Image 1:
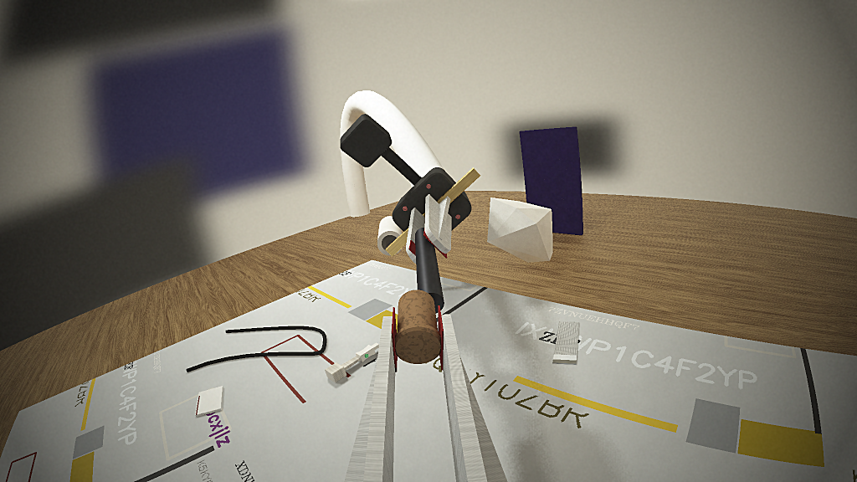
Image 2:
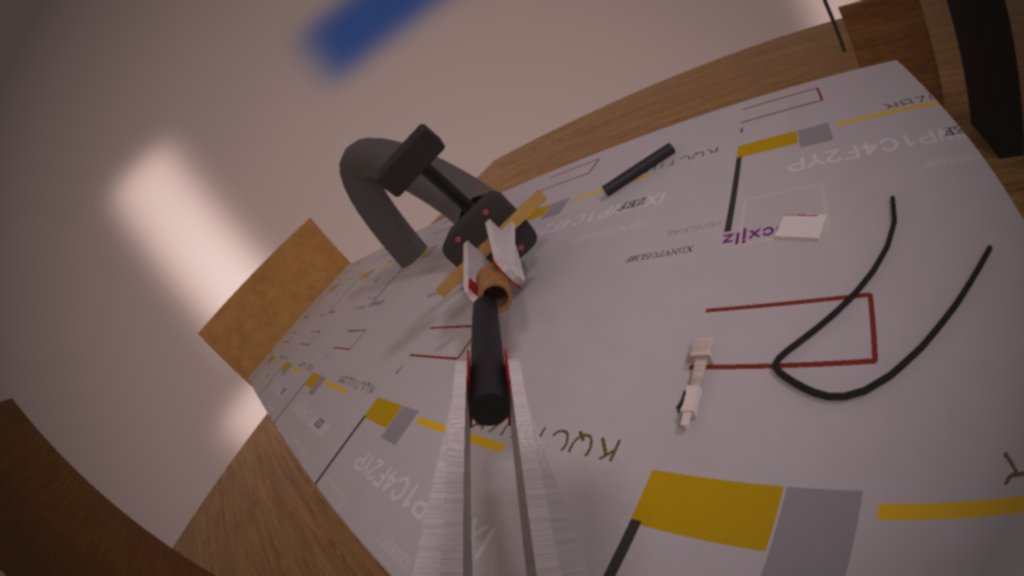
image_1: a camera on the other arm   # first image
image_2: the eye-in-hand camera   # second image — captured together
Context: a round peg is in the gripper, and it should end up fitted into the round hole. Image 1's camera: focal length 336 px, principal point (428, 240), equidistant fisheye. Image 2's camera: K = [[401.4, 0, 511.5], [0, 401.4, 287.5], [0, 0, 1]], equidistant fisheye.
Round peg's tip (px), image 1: (431, 303)
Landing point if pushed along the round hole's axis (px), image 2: (485, 307)
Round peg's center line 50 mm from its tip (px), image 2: (486, 350)
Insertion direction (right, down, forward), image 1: [0.05, 0.39, -0.92]
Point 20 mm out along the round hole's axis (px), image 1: (415, 285)
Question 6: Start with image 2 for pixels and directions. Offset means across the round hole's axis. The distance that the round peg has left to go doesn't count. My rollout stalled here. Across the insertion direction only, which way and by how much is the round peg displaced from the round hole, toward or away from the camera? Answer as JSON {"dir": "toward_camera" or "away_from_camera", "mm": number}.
{"dir": "away_from_camera", "mm": 5}
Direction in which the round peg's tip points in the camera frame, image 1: [0.05, 0.39, -0.92]
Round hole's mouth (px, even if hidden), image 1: (416, 304)
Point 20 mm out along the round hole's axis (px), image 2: (496, 312)
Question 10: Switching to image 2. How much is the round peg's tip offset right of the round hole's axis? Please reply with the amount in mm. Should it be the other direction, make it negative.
-6
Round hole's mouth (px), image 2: (495, 298)
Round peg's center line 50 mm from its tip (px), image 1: (426, 261)
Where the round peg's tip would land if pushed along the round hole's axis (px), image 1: (431, 304)
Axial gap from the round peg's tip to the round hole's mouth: 0 mm
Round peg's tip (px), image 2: (485, 307)
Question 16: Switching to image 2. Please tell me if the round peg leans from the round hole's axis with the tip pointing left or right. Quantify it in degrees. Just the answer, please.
0°
